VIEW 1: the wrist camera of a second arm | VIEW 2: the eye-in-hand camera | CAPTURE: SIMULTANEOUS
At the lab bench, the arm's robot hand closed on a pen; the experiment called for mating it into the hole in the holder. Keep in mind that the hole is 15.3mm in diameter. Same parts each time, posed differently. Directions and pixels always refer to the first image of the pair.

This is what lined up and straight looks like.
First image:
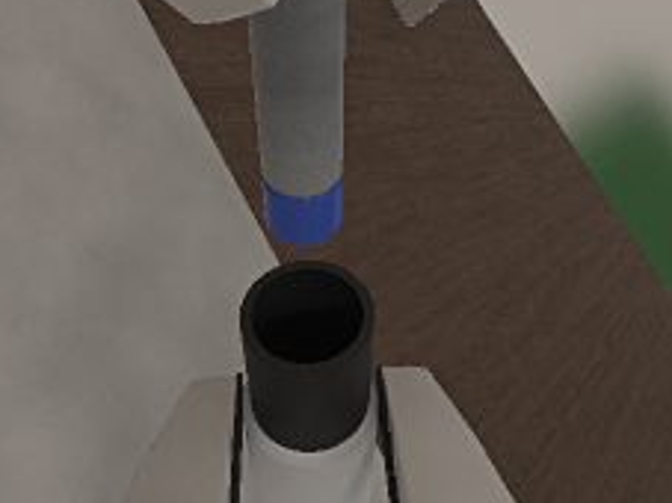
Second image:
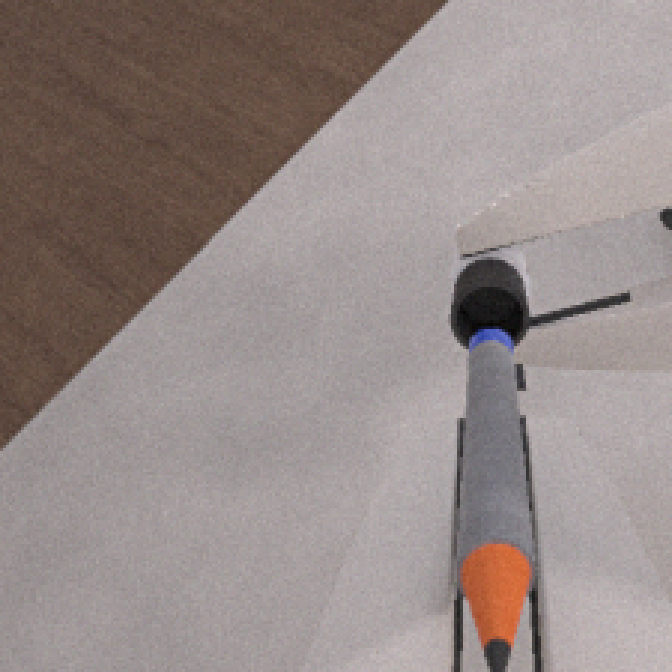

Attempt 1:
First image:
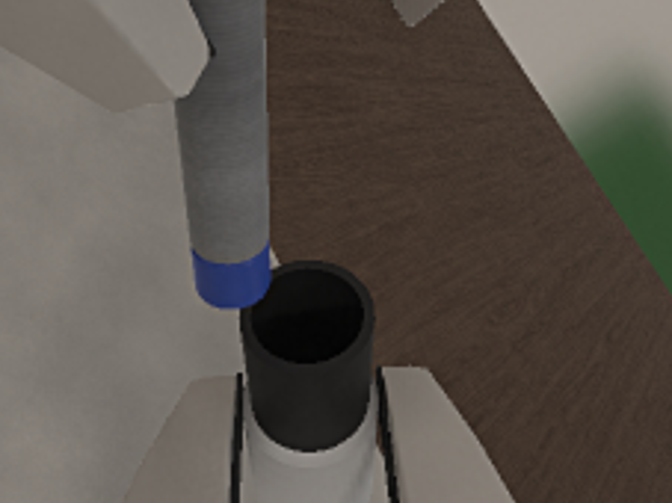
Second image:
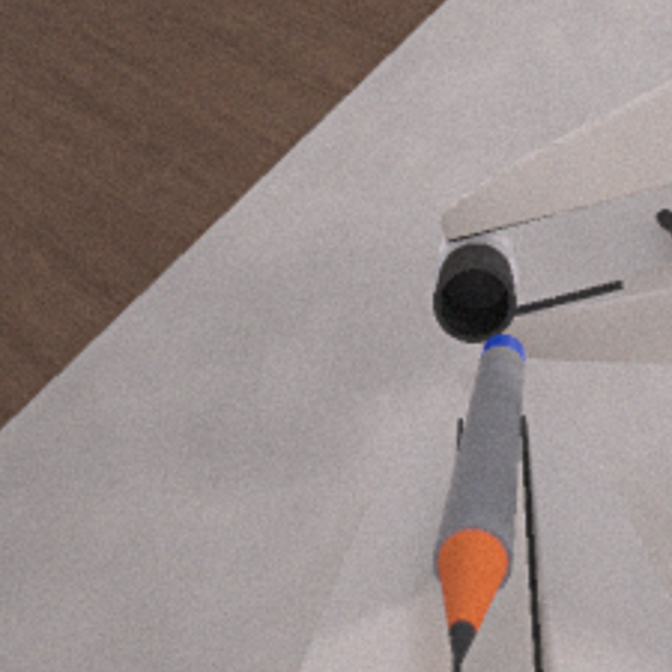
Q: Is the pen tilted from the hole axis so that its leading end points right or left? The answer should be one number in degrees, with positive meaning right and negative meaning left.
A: -3

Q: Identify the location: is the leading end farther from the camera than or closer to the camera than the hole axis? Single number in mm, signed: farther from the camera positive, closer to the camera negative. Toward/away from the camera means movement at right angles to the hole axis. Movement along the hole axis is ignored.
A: -3.0

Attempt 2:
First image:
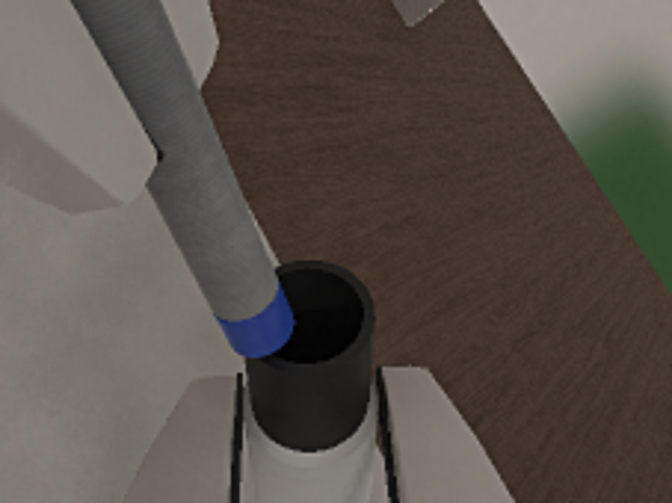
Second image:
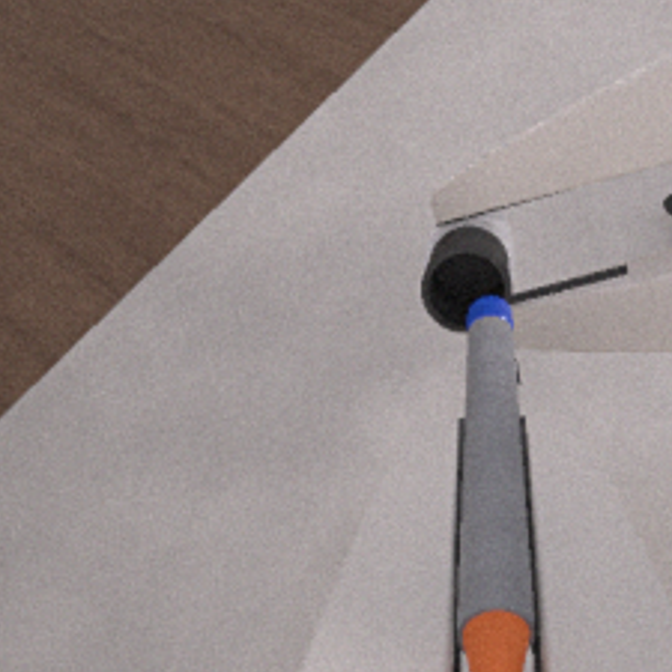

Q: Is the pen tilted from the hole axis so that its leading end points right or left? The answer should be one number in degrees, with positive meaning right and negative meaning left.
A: 12

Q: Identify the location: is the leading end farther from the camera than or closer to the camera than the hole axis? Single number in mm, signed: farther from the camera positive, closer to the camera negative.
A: -2.9

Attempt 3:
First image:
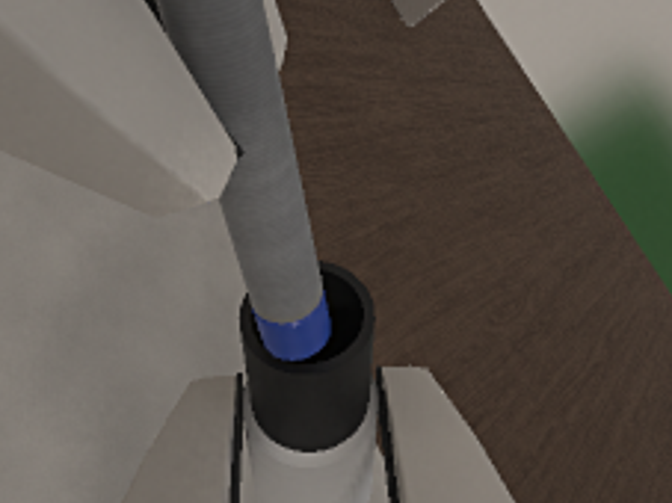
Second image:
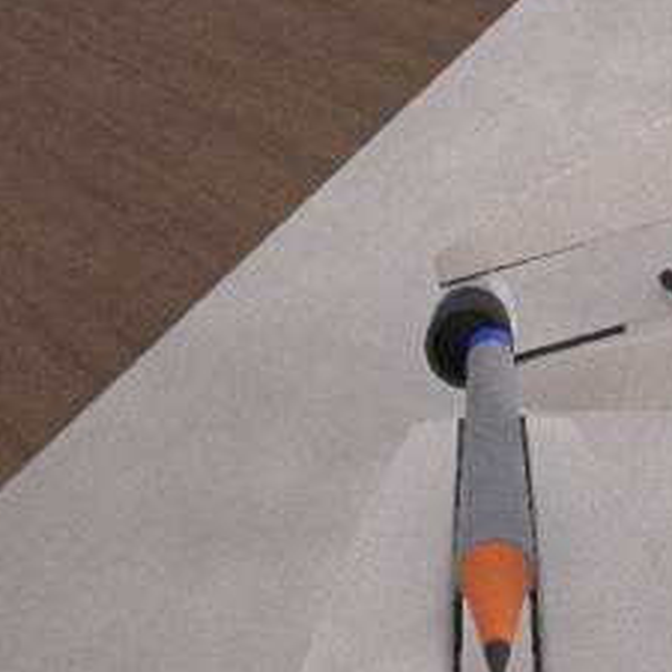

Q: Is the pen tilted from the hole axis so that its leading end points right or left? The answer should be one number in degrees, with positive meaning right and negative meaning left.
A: 7

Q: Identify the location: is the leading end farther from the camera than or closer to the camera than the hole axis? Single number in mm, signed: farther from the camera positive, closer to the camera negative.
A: -4.2

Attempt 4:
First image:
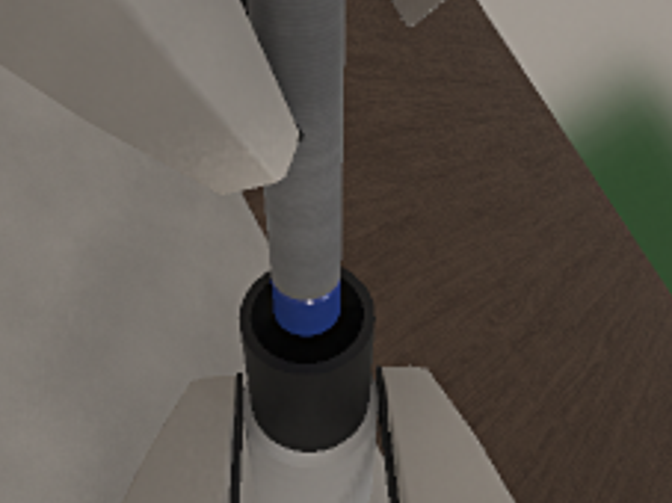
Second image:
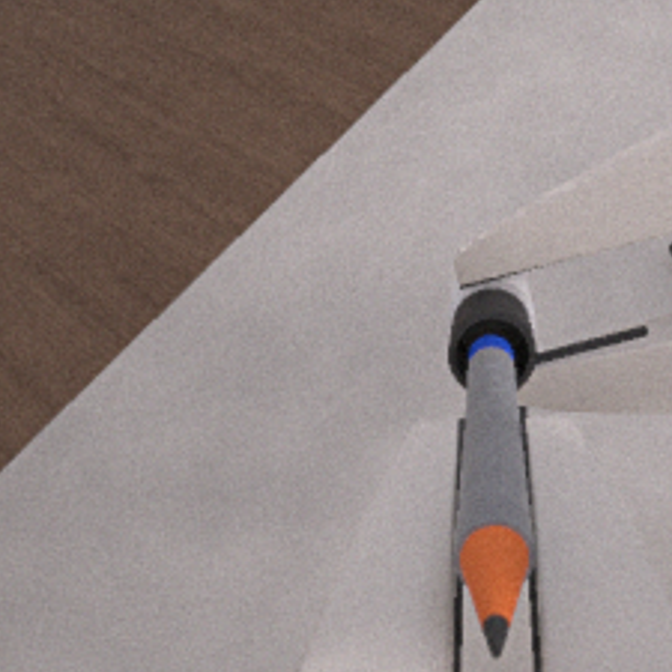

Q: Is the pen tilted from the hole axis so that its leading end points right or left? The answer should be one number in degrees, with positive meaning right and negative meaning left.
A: 0

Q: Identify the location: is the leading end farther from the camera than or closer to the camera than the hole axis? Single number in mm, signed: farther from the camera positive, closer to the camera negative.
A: 0.3

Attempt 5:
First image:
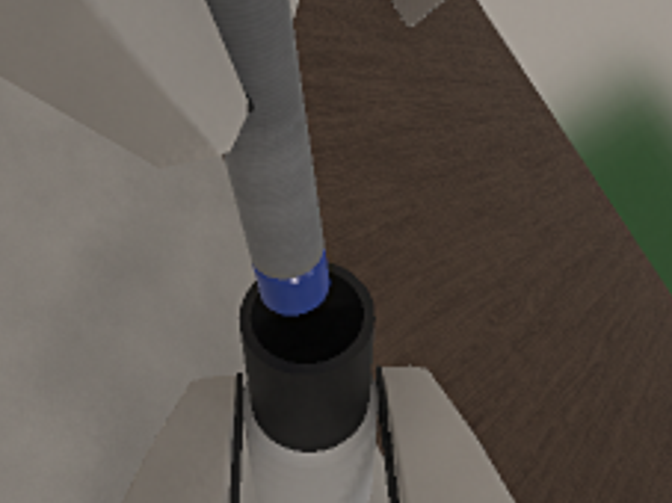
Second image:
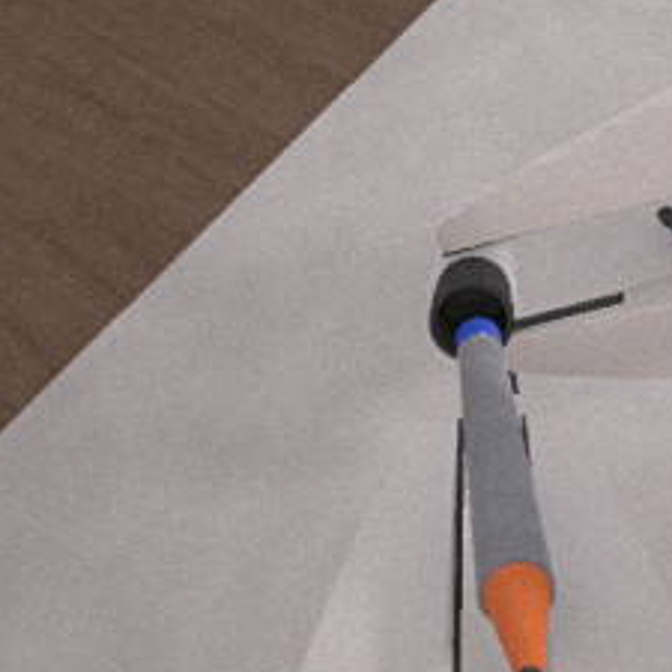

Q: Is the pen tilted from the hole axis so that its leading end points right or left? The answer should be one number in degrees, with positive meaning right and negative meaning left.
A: 5

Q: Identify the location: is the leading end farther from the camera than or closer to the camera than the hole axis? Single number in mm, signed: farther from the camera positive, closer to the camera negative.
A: -1.0
